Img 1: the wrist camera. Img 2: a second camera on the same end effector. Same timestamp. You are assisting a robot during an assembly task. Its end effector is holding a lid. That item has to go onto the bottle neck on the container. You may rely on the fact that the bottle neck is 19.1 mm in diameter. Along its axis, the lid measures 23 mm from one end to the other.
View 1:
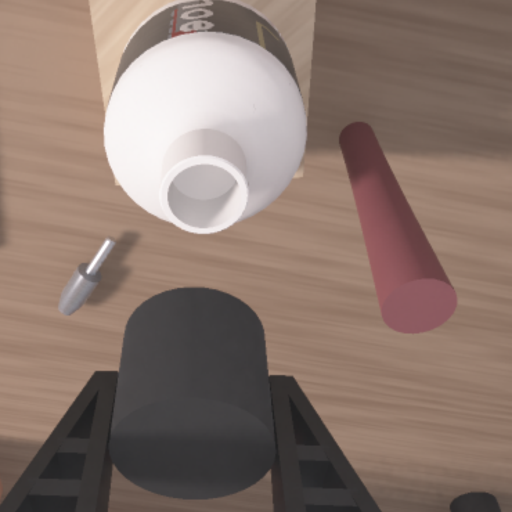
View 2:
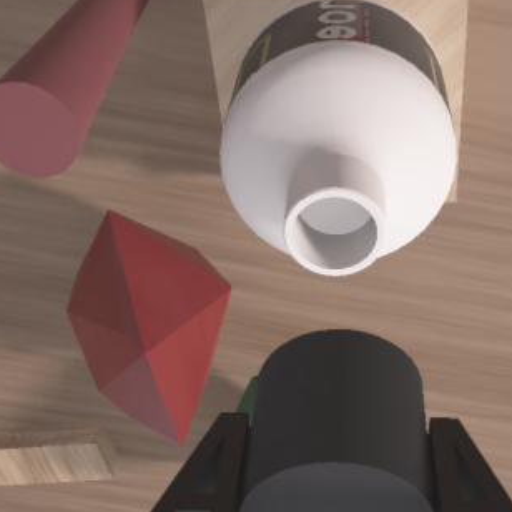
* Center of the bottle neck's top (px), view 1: (203, 197)
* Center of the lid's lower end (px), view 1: (194, 340)
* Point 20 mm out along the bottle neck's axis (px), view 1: (203, 253)
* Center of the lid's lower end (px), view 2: (339, 390)
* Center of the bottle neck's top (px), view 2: (334, 234)
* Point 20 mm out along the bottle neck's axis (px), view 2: (332, 302)
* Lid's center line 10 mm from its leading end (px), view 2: (338, 444)
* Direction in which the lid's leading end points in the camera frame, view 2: [0.05, -0.67, 0.74]
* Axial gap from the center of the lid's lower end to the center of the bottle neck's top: 4.22 cm
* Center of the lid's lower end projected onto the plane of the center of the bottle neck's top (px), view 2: (342, 226)
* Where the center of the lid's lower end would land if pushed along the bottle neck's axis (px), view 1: (197, 204)

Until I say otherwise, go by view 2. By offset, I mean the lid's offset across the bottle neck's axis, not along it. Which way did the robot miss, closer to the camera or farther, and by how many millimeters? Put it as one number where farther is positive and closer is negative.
-1.8 mm

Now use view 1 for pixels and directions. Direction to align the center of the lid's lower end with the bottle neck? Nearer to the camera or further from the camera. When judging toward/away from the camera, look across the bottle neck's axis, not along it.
Nearer
